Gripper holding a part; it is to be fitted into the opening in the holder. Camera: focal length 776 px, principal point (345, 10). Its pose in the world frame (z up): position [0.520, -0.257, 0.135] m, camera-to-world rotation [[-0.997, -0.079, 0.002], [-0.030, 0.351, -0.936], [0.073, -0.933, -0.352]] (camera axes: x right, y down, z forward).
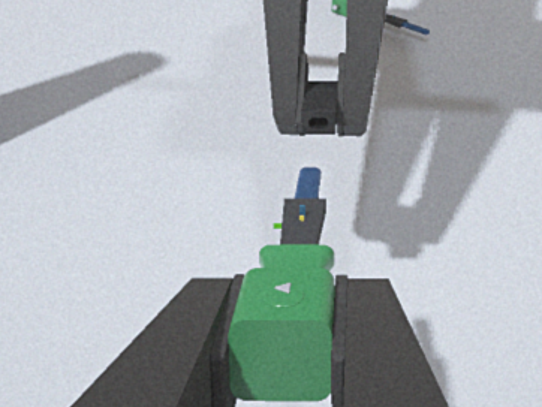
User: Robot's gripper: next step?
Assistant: It's lined up and straight, so slide it straight in.

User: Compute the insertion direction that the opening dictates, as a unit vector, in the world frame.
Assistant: [0.00, -0.98, -0.17]

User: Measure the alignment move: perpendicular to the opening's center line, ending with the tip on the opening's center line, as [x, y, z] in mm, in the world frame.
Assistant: [0.0, 0.0, 0.0]

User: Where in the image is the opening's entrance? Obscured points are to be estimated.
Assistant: (318, 123)

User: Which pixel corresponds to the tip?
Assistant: (310, 172)

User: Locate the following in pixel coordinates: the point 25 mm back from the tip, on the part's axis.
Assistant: (299, 240)

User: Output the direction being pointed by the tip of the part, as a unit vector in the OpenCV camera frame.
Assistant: [0.02, -0.18, 0.98]

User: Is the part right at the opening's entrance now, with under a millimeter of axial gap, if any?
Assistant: No

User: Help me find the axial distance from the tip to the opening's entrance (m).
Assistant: 0.0264

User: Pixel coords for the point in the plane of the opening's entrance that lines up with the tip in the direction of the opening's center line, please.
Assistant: (318, 123)
